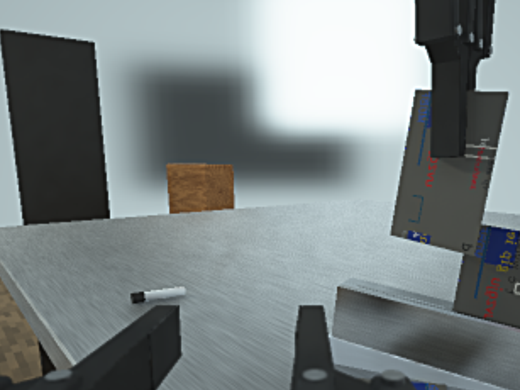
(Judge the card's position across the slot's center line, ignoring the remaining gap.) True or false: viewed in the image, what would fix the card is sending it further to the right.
False

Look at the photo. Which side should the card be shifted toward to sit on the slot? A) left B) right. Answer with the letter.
A

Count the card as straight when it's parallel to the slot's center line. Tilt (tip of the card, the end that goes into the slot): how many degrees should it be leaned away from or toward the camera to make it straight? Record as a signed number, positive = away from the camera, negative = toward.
3°

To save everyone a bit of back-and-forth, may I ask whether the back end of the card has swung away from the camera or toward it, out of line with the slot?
Away
